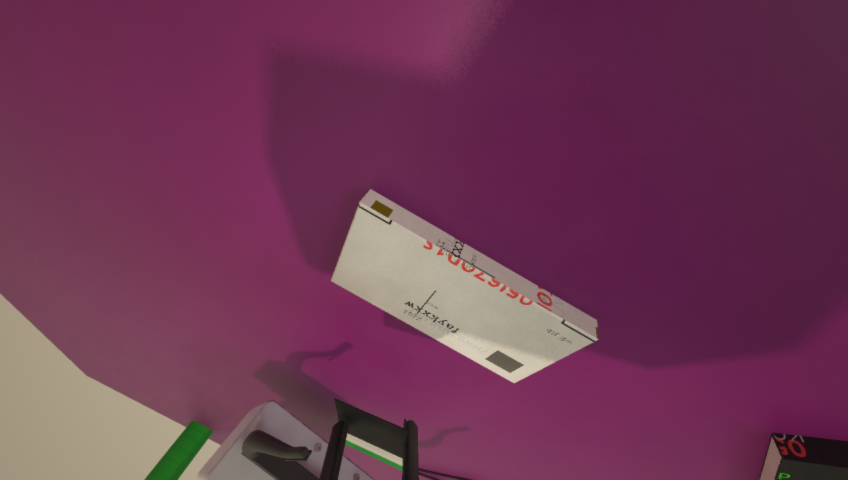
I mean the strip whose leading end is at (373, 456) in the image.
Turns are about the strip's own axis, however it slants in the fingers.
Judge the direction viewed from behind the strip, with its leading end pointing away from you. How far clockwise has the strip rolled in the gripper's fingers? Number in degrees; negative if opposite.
22
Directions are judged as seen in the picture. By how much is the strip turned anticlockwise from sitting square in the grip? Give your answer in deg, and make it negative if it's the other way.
-22
